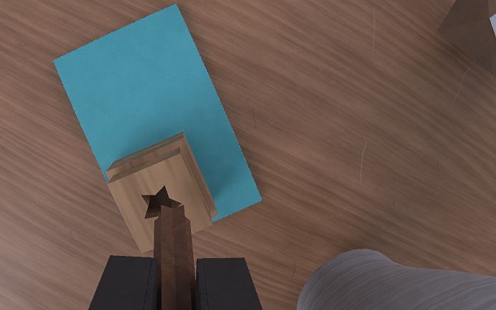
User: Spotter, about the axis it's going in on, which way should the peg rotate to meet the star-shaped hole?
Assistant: Counterclockwise

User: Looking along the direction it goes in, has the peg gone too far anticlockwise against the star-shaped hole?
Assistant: No

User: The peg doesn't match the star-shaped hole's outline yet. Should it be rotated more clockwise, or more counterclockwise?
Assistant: It should be rotated more counterclockwise.

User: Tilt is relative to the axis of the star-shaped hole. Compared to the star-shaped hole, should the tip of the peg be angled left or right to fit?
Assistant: Right.

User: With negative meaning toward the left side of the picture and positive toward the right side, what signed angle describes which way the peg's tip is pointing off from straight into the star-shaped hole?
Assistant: -5°

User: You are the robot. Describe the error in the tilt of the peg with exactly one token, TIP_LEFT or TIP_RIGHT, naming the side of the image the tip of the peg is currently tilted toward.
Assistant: TIP_LEFT

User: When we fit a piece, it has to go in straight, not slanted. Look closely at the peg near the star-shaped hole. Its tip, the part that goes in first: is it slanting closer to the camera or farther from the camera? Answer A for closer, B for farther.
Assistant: A

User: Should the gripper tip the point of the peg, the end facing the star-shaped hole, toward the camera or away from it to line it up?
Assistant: Away from it

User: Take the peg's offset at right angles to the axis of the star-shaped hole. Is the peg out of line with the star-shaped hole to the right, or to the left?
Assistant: right

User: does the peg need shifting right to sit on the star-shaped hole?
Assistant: no
